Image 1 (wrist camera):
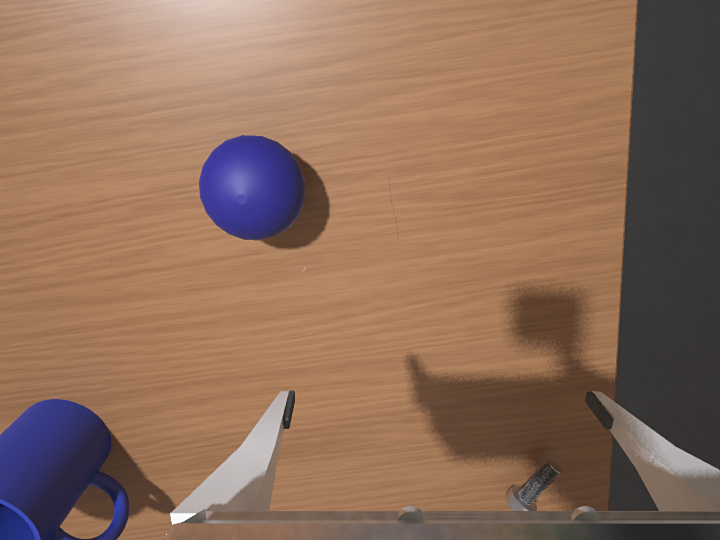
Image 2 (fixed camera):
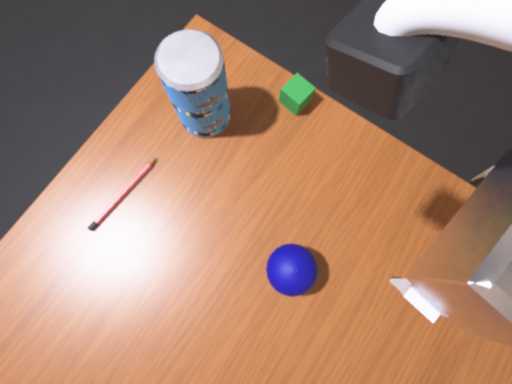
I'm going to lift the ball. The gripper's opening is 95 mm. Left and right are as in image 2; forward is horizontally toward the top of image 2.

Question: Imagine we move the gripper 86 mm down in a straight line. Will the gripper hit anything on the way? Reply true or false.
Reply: false
